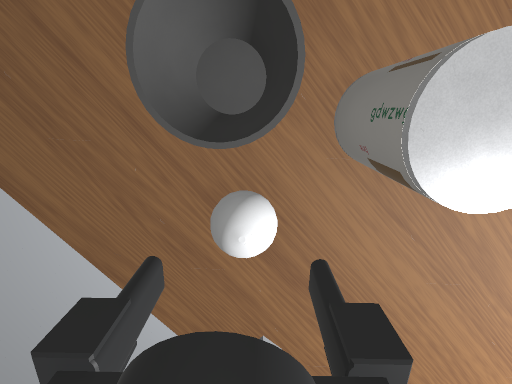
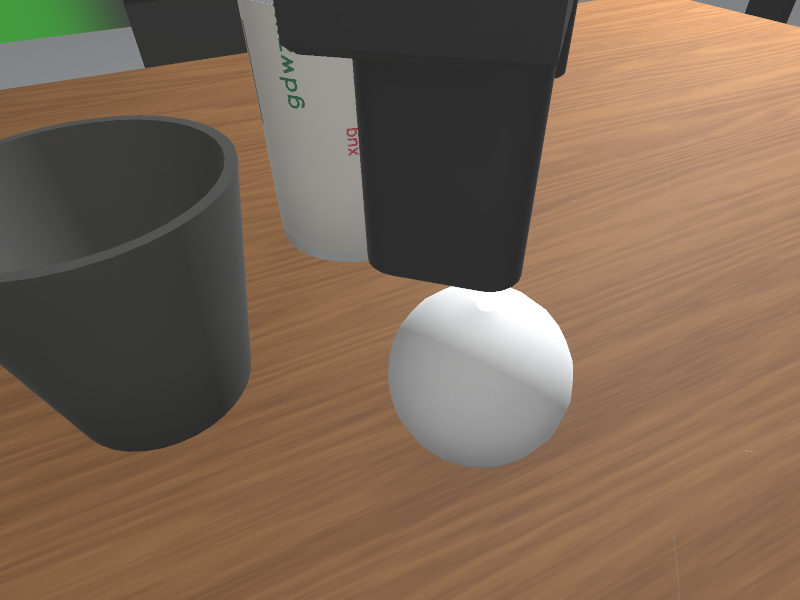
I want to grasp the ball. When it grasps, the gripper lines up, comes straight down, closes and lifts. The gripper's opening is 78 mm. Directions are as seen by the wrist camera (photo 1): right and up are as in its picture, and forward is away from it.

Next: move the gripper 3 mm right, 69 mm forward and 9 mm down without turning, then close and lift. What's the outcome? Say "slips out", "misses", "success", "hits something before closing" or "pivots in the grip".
slips out

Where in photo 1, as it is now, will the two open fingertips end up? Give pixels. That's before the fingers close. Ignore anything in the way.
(197, 258) and (295, 260)

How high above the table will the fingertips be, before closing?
35 mm

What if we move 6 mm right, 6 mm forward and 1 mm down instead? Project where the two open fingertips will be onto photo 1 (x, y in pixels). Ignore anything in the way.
(178, 272) and (317, 275)

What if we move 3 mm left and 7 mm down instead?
(159, 287) and (304, 290)
